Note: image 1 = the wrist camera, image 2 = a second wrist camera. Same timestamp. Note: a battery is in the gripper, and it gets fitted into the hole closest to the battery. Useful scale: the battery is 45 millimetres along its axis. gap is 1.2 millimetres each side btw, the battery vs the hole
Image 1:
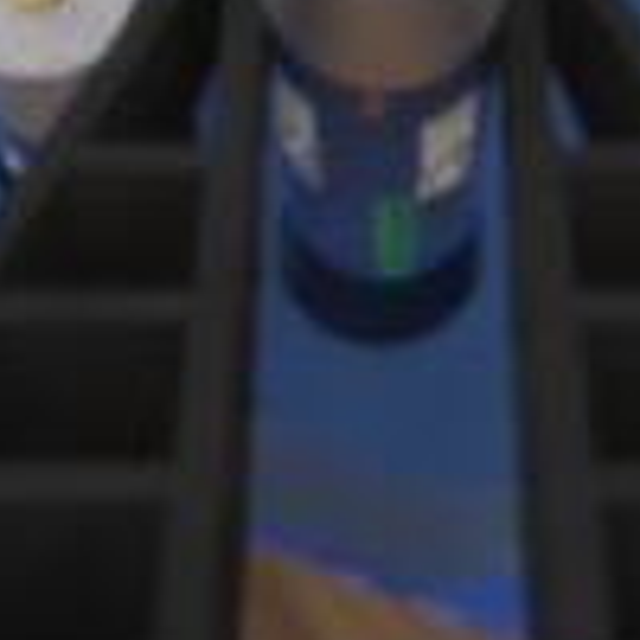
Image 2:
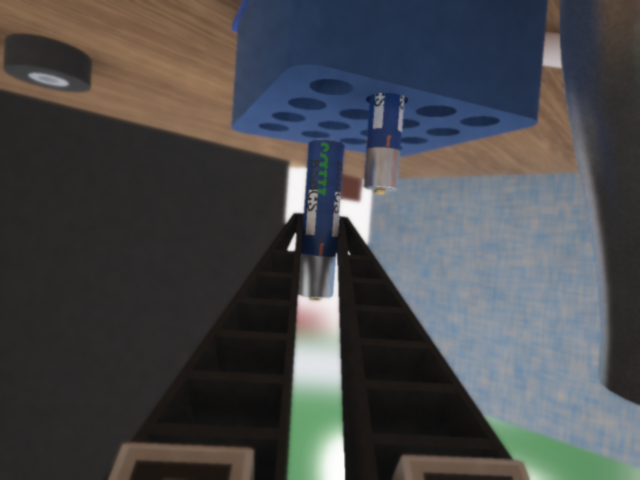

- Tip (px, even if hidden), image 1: (384, 186)
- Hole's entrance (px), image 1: (380, 243)
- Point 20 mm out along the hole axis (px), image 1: (379, 145)
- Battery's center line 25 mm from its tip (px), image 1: (384, 31)
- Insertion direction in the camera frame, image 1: [0.00, 0.33, 0.94]
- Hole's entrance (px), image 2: (331, 87)
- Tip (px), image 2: (326, 143)
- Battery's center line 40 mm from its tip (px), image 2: (316, 282)
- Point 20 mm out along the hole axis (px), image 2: (326, 156)
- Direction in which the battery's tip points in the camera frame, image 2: [0.07, -1.00, -0.03]
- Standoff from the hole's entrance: 16.4 mm
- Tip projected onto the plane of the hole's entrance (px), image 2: (330, 85)
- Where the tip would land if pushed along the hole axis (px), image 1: (384, 262)

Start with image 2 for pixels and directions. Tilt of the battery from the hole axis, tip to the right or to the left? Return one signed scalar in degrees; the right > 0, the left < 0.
0

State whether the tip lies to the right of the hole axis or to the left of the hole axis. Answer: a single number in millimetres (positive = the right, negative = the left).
-0.2

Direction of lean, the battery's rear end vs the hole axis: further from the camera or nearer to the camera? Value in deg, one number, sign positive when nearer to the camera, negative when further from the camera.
0

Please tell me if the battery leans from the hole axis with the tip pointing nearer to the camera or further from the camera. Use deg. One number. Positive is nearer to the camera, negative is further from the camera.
0
